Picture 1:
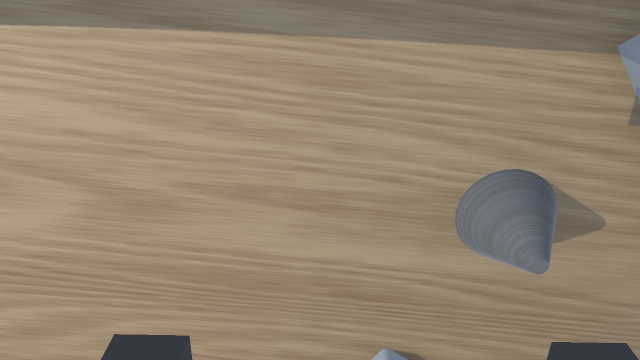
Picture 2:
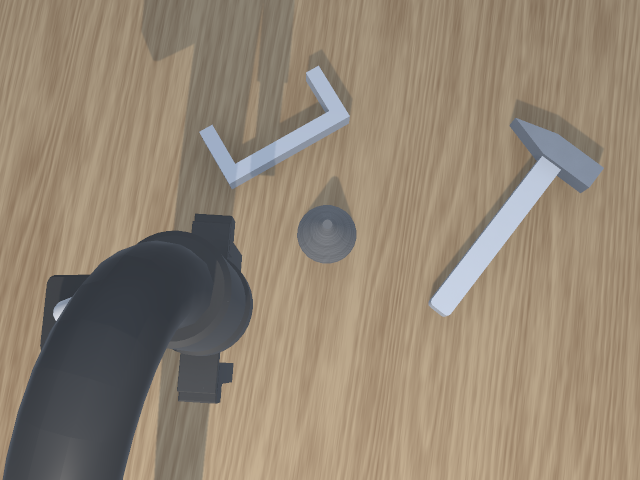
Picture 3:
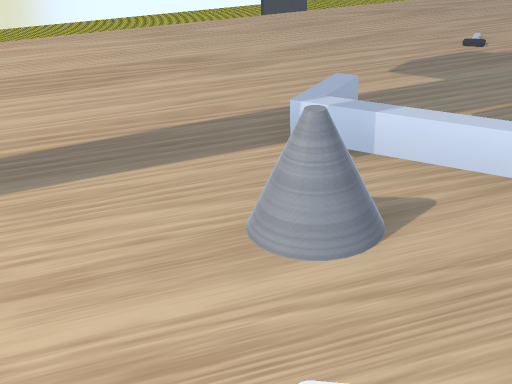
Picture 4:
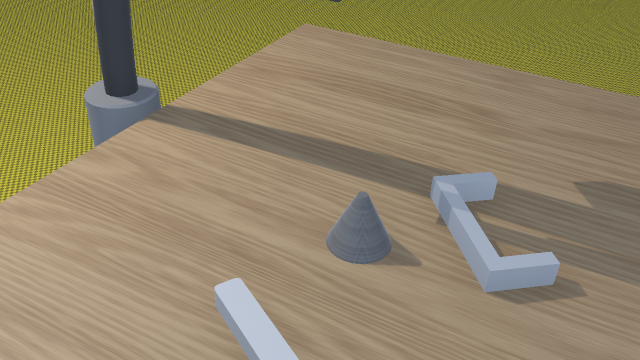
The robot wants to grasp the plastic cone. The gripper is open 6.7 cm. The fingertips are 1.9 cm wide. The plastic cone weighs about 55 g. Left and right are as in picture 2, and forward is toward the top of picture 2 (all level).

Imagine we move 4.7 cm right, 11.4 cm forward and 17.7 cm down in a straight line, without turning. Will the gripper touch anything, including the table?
No
